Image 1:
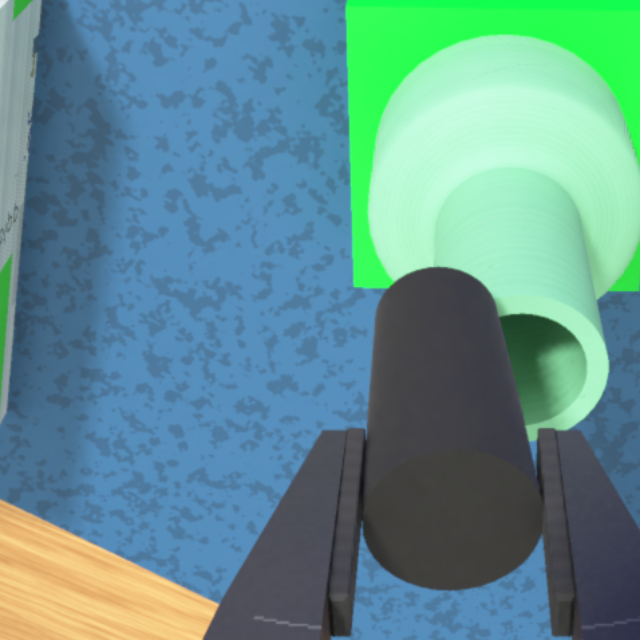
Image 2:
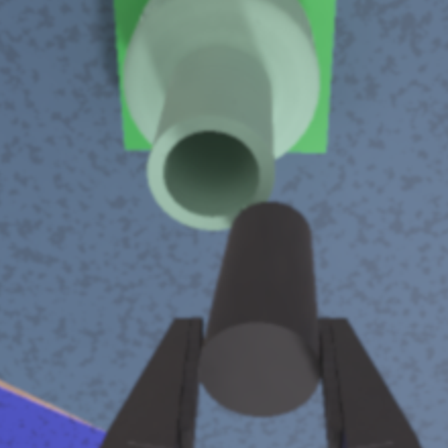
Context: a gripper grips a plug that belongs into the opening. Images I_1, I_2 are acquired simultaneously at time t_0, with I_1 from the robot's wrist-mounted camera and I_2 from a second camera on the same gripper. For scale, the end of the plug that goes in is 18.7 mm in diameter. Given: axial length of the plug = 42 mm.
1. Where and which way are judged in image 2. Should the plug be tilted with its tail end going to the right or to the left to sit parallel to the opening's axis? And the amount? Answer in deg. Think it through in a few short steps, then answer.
Tip at x=270, y=237
30 mm back along its center line: x=263, y=327
If it were straight, that would be at x=272, y=327
The difference has a component of 9.3 px to the left
At about 5.77 px/mm, that's 9.3 / 5.77 = 1.6 mm
Its tail end leans asin(1.6 / 30) = 3° that way, so its tip points to the right
So: Right, 3°

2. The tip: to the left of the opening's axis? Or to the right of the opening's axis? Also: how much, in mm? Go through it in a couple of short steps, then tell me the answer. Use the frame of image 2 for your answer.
Tip at x=270, y=237, opening at x=211, y=175
Gap along the axis ≈ 5.0 mm
Pushed straight in, it lands at x=270, y=225
Its miss has a component of 61.0 px to the right
Scale that way ≈ 4.86 px/mm
Offset = 61.0 / 4.86 = 12.6 mm
So: Right, 12.6 mm

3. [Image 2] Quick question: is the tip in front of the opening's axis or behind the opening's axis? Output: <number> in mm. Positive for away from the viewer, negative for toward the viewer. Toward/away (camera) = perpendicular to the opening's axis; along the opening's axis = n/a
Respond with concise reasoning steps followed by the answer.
Image 2: tip at x=270, y=237, opening at x=211, y=175
Image 1: tip at x=436, y=320, opening at x=519, y=371
Let g be the gap along the axis, d the offset away from image 2's camera, and s the offset to the right in image 2
s ≈ 12.5 mm
In image 2 it looks 11.2 mm out along the axis: 0.45 g + 0.89 d - 0.07 s = 11.2
In image 1 it looks -7.8 mm out along the axis: 0.56 g - 0.82 d - 0.12 s = -7.8
Solving: g = 5.0 mm, d = 11.1 mm
So: +11.1

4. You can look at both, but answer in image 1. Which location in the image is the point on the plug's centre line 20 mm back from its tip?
x=443, y=405

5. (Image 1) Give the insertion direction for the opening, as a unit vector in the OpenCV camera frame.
[0.00, -0.52, 0.86]

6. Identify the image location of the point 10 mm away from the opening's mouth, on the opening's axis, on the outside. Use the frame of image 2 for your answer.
x=208, y=198

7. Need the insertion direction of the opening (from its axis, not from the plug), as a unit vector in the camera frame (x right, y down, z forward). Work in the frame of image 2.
[0.00, -0.52, 0.86]

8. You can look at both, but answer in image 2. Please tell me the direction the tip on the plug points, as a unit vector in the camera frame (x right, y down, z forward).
[0.05, -0.52, 0.85]

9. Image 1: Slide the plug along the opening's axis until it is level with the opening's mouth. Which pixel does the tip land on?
x=437, y=302
